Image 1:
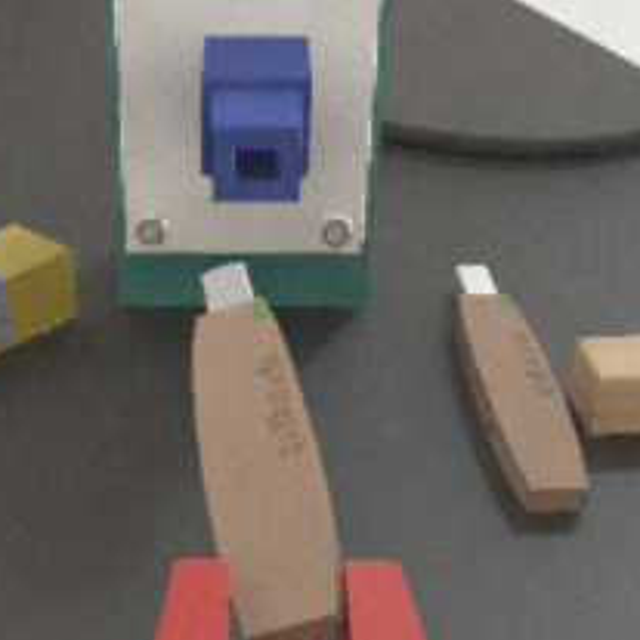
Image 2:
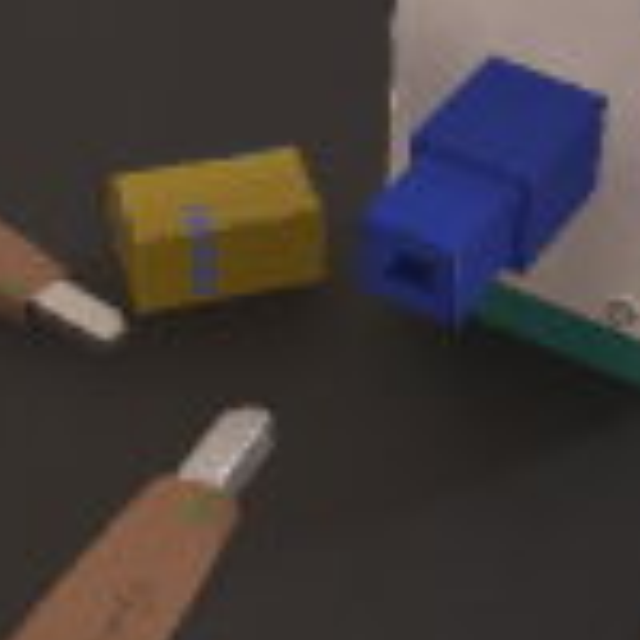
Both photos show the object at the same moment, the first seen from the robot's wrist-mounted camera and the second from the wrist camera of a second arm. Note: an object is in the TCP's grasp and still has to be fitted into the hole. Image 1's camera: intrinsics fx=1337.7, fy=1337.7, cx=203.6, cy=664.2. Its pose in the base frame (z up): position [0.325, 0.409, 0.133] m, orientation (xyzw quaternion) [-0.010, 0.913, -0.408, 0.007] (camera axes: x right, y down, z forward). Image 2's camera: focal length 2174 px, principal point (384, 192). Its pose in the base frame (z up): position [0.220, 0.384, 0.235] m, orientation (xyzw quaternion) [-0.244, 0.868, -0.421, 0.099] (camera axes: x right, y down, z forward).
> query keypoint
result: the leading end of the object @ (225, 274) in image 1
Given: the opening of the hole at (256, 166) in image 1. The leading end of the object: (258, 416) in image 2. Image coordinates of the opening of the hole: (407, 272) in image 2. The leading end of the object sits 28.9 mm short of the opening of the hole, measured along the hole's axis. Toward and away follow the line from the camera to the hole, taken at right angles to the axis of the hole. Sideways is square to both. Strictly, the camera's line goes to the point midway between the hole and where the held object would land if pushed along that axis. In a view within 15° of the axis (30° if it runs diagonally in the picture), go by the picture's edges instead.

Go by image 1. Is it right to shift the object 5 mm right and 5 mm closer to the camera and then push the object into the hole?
Not yet. Swing the object's tail end 5.6° left, pivoting on its tip. Roll it 17.3° clockwise, as seen from its tail end. Then make that move, and slide it straight in.
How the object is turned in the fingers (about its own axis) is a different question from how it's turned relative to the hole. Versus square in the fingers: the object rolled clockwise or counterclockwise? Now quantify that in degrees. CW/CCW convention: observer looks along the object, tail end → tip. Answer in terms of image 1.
17.3° counterclockwise
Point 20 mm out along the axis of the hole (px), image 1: (256, 217)
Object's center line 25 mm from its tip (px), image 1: (240, 353)
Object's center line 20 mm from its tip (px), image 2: (180, 520)
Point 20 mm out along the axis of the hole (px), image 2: (328, 359)
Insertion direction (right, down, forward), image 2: [0.51, -0.53, 0.68]
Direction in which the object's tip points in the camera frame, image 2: [0.42, -0.55, 0.73]
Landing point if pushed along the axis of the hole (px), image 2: (375, 287)
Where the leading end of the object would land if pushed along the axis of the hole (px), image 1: (227, 195)
